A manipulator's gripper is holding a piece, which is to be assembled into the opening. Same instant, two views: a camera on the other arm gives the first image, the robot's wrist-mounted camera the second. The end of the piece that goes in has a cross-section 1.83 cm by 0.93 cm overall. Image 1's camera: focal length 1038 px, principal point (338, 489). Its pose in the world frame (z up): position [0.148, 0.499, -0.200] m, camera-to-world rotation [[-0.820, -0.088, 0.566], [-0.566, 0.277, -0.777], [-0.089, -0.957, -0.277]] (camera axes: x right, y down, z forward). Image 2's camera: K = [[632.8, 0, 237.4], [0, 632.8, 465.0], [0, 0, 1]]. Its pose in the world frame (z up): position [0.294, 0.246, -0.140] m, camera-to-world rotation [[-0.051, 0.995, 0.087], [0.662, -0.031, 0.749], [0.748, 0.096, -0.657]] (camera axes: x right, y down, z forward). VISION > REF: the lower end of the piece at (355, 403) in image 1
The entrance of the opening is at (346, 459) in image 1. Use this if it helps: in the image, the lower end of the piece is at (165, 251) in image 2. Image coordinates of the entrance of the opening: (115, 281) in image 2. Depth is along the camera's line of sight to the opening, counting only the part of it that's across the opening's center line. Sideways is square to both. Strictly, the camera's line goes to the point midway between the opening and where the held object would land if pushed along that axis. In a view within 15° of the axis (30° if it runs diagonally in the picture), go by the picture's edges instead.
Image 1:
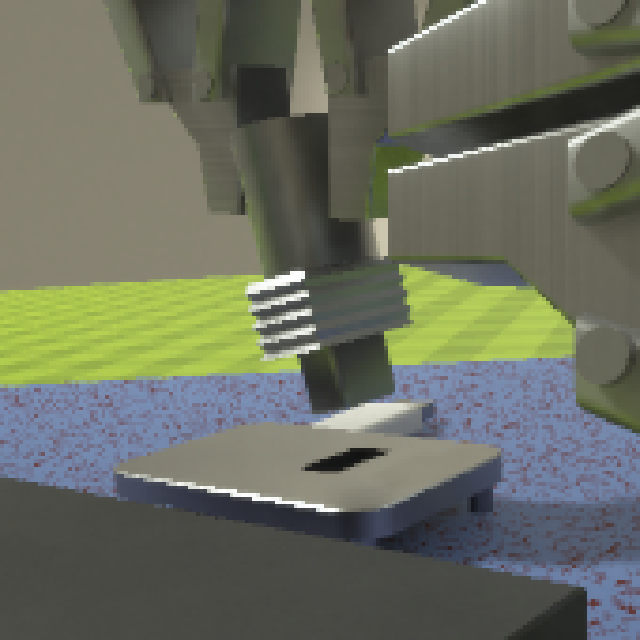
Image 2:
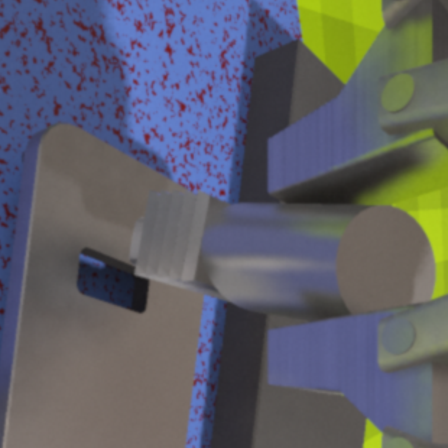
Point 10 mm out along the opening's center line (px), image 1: (342, 411)
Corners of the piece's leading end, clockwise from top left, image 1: (311, 416), (363, 398), (398, 392), (346, 410)
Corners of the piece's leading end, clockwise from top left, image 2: (136, 216), (200, 240), (192, 282), (127, 263)
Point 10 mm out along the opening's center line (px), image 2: (145, 277)
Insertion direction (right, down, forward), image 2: [-0.75, -0.10, 0.66]
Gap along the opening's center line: 12.5 mm
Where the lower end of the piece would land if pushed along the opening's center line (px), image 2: (127, 258)
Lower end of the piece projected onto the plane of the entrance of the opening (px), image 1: (360, 465)
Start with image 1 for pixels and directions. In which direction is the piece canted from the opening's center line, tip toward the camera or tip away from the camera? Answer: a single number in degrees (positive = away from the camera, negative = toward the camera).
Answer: -7.1
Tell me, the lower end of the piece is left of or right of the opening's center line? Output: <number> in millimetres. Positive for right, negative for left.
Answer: 2.8
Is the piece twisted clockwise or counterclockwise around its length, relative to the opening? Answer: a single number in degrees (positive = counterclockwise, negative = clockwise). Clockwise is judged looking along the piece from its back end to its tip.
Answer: 4.3
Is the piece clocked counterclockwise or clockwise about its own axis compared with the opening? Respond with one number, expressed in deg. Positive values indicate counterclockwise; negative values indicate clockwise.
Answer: 4.3
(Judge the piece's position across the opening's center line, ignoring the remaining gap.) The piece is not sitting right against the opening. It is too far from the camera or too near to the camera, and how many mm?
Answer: Too near to the camera, by 5.7 mm.
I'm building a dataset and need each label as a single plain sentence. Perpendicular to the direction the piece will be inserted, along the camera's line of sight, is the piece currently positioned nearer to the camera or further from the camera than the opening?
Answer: It is positioned nearer to the camera.
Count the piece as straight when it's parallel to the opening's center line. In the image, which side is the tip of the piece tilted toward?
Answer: Right
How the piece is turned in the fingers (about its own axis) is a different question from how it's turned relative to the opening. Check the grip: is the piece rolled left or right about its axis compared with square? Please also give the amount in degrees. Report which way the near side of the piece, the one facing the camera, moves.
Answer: Left, 0.2°
